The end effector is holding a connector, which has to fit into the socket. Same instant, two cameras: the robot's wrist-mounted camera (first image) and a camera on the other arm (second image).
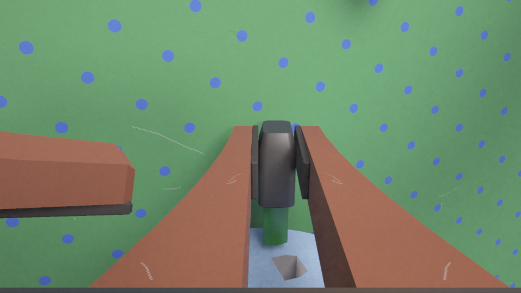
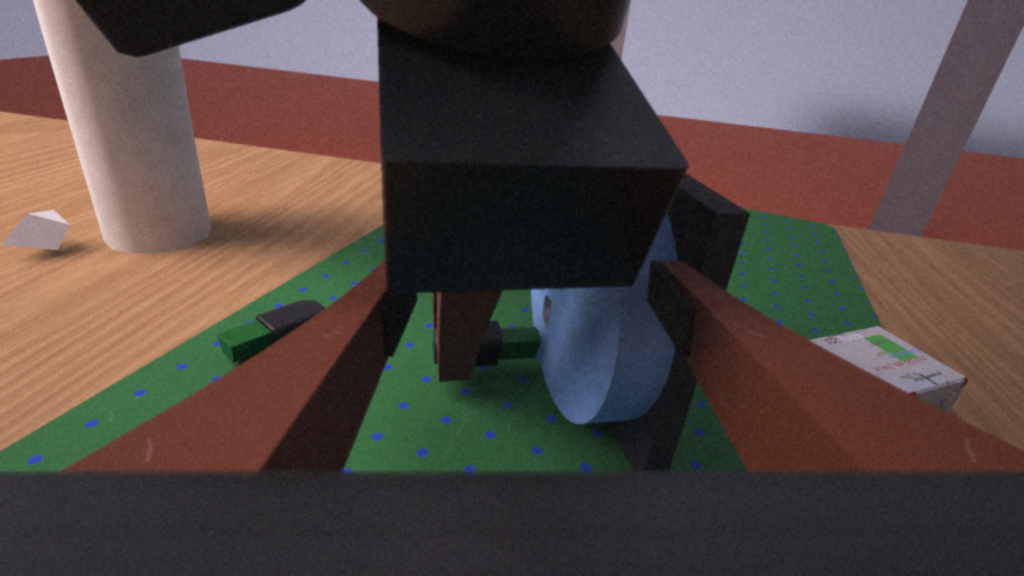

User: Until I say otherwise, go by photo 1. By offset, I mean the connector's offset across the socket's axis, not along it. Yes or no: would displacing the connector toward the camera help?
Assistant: Yes
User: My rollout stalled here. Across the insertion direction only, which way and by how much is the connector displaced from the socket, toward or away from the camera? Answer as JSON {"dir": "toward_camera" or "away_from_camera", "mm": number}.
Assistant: {"dir": "away_from_camera", "mm": 14}
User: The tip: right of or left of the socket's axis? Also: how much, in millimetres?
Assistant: 6 mm left
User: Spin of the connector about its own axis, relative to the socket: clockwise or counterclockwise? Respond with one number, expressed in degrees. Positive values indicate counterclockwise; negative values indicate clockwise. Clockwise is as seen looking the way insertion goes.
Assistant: -19.0
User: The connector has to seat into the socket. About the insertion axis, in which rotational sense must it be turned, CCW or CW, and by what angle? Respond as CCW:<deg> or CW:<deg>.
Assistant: CCW:19.0
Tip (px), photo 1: [274, 236]
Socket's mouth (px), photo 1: [290, 266]
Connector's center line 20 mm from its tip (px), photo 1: [275, 188]
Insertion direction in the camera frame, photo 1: [0.00, 0.93, 0.36]
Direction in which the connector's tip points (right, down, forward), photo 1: [0.00, 0.93, 0.36]
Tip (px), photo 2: [536, 341]
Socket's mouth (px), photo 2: [546, 310]
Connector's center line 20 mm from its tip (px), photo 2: [490, 343]
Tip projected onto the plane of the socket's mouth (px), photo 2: [542, 340]
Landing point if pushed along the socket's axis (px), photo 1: [274, 242]
